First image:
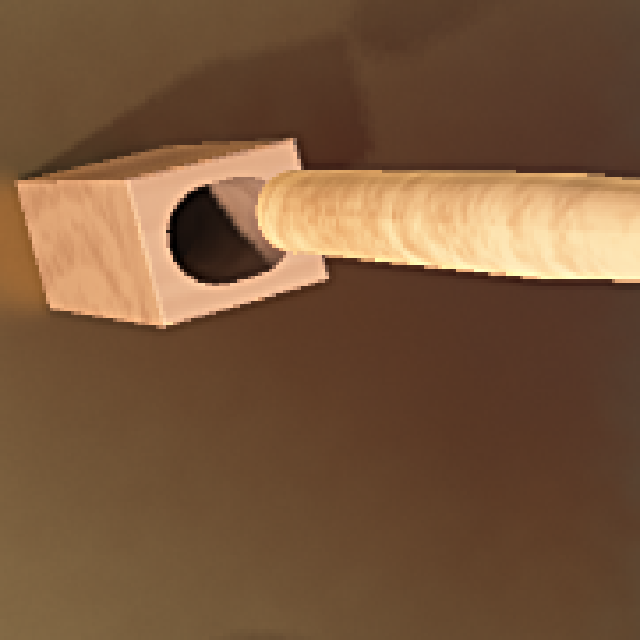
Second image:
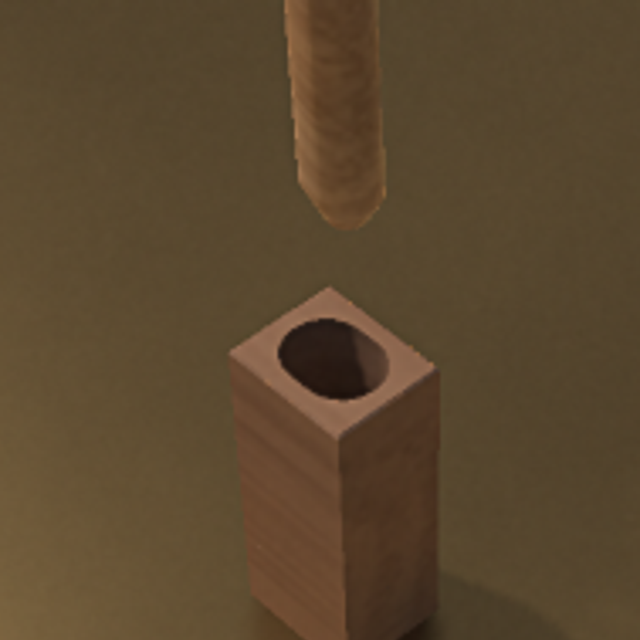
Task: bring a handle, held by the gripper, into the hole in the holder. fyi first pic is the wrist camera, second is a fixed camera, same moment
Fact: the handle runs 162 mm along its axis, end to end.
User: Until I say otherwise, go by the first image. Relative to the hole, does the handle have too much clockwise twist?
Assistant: Yes.
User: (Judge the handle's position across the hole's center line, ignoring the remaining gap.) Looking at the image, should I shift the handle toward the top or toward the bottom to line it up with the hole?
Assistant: Shift it toward the bottom of the image.
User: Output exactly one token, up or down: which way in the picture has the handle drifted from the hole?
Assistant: up
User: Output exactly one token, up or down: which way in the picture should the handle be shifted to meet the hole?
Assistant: down
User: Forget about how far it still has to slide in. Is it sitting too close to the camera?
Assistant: Yes
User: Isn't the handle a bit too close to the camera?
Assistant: Yes
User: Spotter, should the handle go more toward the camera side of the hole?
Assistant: No
